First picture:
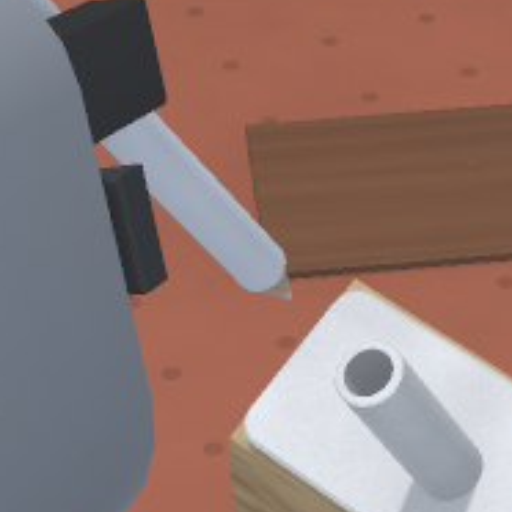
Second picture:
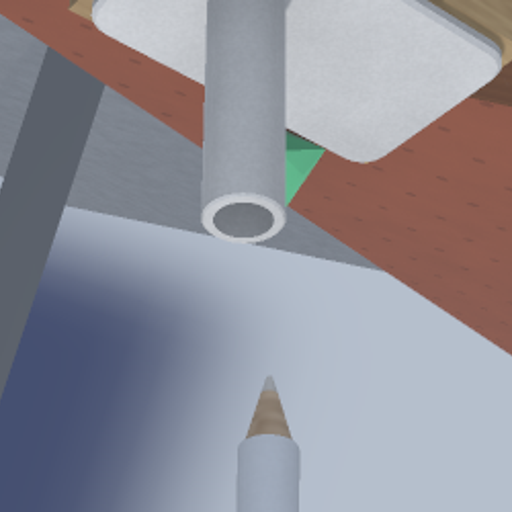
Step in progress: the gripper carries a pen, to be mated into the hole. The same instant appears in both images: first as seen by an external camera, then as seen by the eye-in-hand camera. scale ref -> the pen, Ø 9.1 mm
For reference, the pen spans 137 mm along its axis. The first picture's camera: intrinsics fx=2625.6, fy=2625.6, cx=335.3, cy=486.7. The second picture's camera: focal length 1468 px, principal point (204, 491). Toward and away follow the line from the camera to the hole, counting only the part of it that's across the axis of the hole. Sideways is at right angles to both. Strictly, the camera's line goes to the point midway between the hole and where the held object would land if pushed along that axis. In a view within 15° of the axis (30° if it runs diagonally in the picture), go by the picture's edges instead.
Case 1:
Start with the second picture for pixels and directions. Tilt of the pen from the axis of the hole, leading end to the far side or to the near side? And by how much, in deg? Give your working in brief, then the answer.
Leading end at (269, 377)
20 mm back along its center line: (267, 493)
If it were straight, that would be at (269, 497)
The difference has a component of 3.5 px to the near side
At about 2.85 px/mm, that's 3.5 / 2.85 = 1.2 mm
Its tail end leans asin(1.2 / 20) = 3° that way, so its leading end points to the far side
=> Far side, 3 degrees
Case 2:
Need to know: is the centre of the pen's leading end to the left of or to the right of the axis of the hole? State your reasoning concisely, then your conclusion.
Leading end at (269, 377), hole at (243, 220)
Gap along the axis ≈ 26.9 mm
Pushed straight in, it lands at (269, 229)
Its miss has a component of 26.4 px right
Scale that way ≈ 6.32 px/mm
Offset = 26.4 / 6.32 = 4.2 mm
=> Right
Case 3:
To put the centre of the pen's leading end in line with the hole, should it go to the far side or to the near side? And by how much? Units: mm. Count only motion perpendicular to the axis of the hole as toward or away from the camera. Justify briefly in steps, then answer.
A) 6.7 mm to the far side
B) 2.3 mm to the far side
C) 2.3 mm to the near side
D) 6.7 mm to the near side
The second picture: leading end at (269, 377), hole at (243, 220)
The first picture: leading end at (289, 297), hole at (368, 372)
Let g be the gap along the axis, d the offset away from the second picture's camera, and s the offset to the right in the second picture
s ≈ 4.2 mm
In the second picture it looks 23.3 mm out along the axis: 0.82 g + 0.57 d - 0.01 s = 23.3
In the first picture it looks -1.9 mm across the axis (right is positive): 0.61 d - 0.79 s = -1.9
Solving: g = 26.8 mm, d = 2.3 mm
=> C
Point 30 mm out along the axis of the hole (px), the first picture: (304, 297)
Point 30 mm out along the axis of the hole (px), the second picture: (241, 387)
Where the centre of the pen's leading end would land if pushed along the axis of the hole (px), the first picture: (347, 364)
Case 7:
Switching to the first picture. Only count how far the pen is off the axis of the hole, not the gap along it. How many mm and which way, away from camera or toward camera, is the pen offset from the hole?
4.4 mm away from the camera.
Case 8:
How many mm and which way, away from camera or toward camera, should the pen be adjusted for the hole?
4.4 mm toward the camera.
